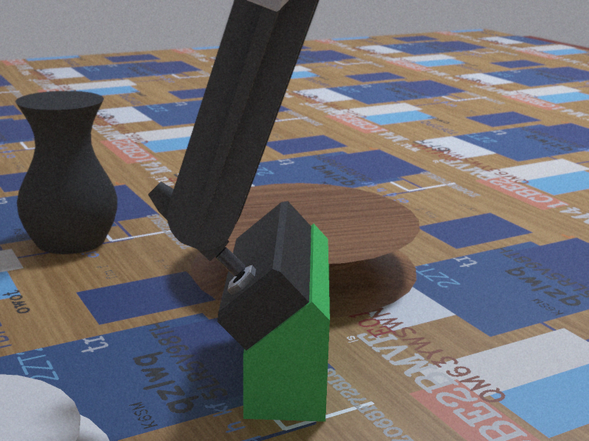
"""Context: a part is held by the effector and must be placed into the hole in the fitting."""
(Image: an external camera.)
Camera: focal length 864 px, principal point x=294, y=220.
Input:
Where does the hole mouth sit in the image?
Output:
x=239, y=277
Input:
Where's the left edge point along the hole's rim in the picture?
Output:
x=233, y=282
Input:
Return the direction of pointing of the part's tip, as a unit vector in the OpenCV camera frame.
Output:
[0.70, 0.70, 0.14]
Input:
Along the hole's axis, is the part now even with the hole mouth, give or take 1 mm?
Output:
yes
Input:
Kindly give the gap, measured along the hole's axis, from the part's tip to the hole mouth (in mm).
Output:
0.4 mm
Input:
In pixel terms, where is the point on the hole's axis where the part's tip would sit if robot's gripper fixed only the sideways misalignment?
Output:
x=238, y=276
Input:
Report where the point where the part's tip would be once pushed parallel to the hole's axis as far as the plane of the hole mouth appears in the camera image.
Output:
x=242, y=273
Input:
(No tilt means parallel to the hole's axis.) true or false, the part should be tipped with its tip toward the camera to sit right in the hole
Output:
false
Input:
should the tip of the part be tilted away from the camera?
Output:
yes
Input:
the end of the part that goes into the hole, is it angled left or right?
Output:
right
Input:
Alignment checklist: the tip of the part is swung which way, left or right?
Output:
right
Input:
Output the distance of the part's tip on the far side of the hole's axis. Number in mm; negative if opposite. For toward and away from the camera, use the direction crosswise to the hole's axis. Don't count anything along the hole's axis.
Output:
+1.0
